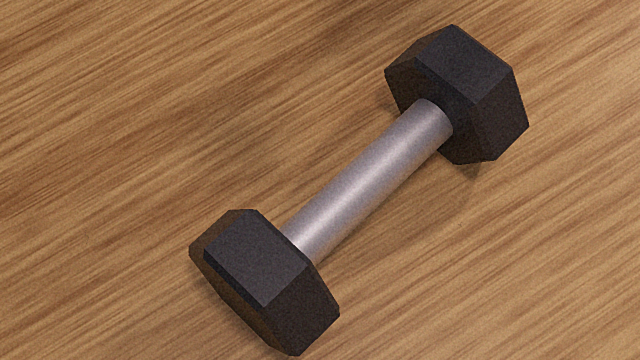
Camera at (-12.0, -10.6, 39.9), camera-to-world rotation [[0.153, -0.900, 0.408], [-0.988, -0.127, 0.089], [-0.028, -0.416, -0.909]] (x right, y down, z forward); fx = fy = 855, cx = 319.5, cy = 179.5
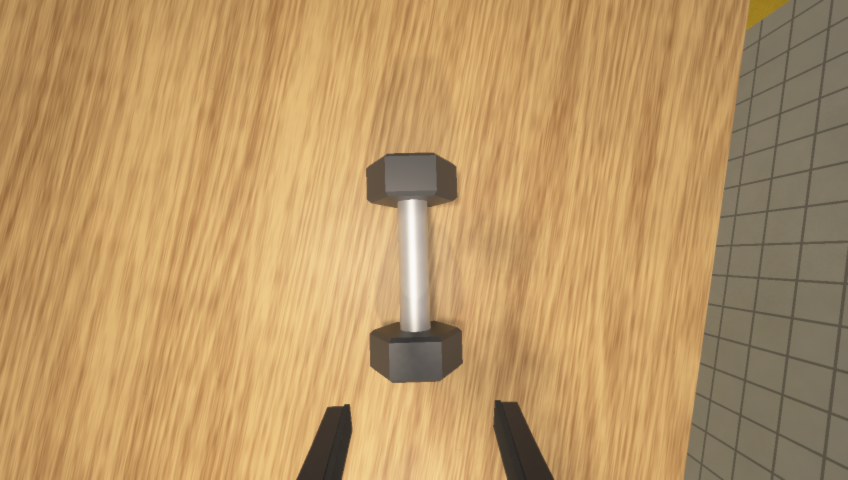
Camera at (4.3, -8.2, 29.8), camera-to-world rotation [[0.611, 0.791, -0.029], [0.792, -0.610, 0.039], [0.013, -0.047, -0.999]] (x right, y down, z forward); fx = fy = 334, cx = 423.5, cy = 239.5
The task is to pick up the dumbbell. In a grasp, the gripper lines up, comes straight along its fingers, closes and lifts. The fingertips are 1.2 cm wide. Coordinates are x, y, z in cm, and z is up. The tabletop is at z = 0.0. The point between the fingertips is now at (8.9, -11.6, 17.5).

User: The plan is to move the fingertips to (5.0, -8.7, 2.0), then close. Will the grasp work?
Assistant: Yes.
